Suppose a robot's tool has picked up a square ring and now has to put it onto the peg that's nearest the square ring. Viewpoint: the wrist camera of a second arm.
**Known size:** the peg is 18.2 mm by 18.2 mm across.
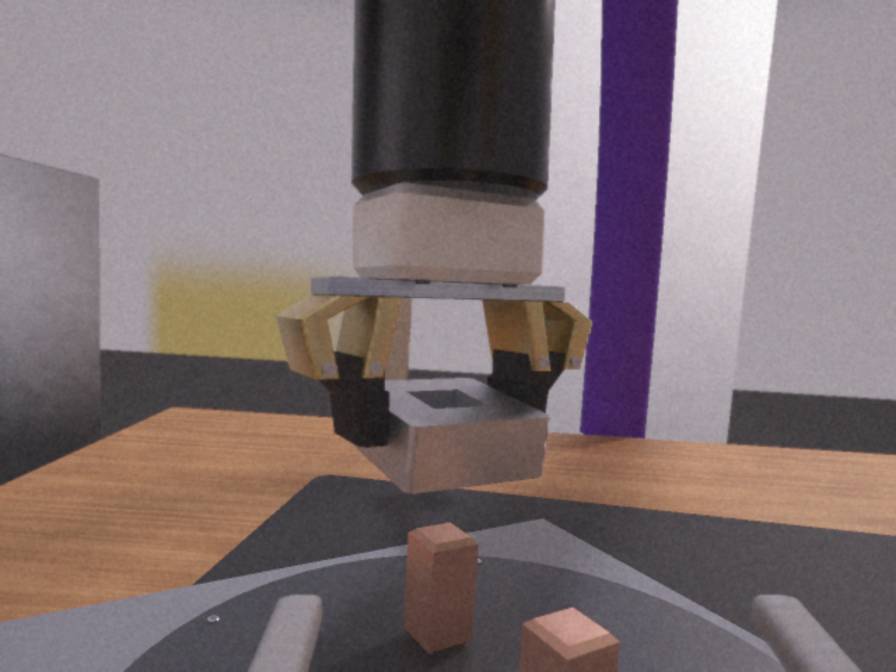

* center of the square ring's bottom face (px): [440, 457]
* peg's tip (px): [443, 532]
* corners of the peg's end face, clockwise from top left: [416, 528], [449, 522], [471, 537], [436, 543]
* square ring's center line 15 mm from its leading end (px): [444, 417]
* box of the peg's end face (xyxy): [416, 522, 471, 543]
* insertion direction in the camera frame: [-0.06, 0.99, 0.12]
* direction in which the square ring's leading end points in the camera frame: [-0.10, 0.98, 0.18]
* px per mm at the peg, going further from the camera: 1.1
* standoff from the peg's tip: 25.8 mm
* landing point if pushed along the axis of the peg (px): [436, 525]

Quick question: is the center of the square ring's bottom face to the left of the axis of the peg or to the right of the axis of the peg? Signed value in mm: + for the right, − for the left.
-2.6

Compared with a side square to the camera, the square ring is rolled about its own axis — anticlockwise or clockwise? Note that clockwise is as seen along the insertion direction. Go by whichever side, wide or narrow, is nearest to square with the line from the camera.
anticlockwise

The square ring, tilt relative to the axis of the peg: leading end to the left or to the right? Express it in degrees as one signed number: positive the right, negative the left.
-2

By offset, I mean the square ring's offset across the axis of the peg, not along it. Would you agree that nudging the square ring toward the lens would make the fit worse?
No

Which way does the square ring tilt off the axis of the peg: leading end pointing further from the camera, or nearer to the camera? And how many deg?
4° further

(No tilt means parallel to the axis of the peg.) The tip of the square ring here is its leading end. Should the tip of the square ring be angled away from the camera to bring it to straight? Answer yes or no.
no
